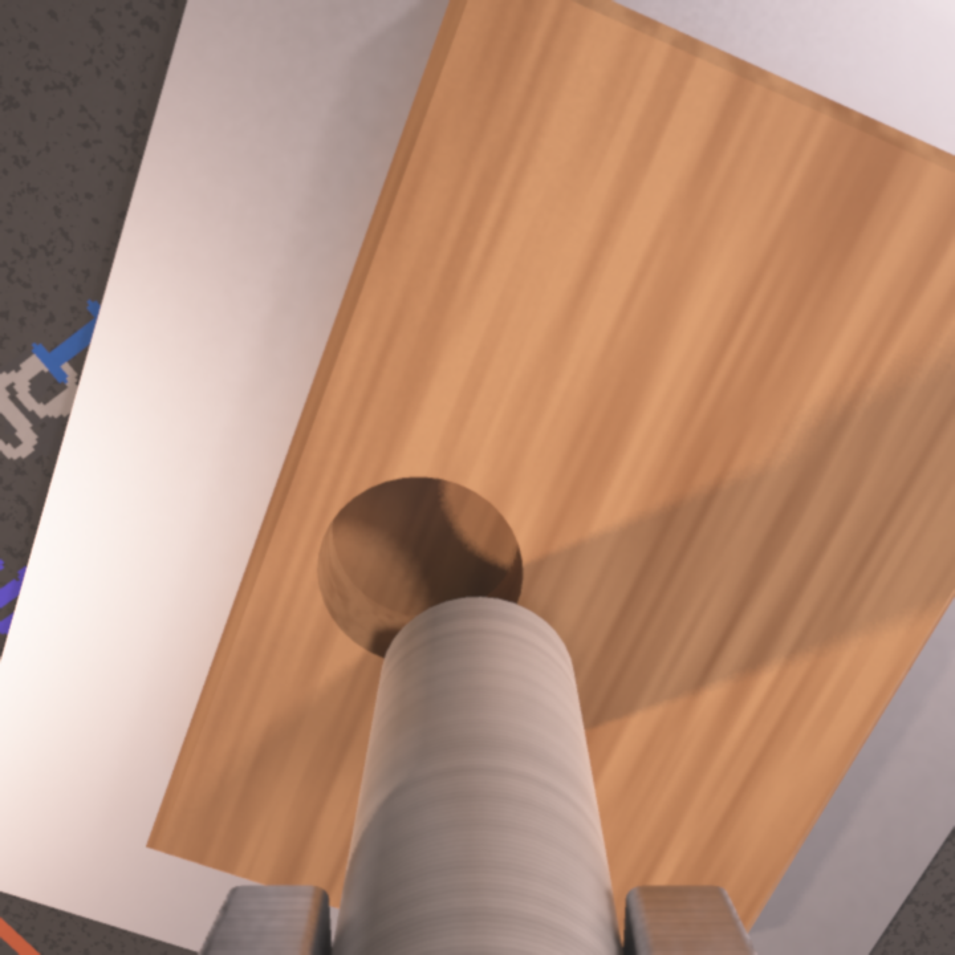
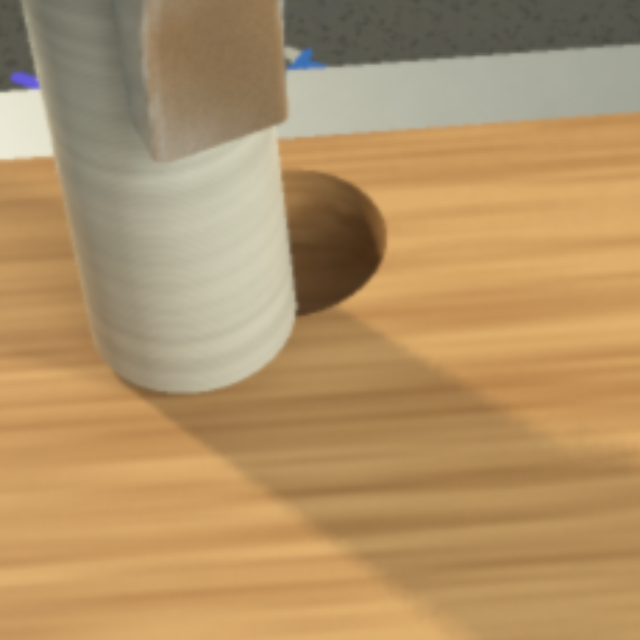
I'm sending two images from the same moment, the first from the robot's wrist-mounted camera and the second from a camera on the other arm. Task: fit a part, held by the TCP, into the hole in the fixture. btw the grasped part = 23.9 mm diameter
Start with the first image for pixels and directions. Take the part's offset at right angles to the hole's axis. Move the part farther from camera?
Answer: No
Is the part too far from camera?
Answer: Yes
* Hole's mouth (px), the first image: (420, 573)
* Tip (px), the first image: (477, 685)
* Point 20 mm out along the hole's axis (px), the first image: (409, 656)
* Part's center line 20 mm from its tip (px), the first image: (477, 784)
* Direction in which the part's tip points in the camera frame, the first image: [0.00, -0.33, 0.95]
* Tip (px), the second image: (193, 313)
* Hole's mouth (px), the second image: (284, 241)
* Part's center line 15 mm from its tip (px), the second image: (178, 222)
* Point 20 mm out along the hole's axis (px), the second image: (270, 118)
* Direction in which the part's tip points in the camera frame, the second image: [0.07, 0.73, 0.68]
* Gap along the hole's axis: 1.3 mm
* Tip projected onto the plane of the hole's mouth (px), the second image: (194, 320)
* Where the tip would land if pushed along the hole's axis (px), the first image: (477, 679)
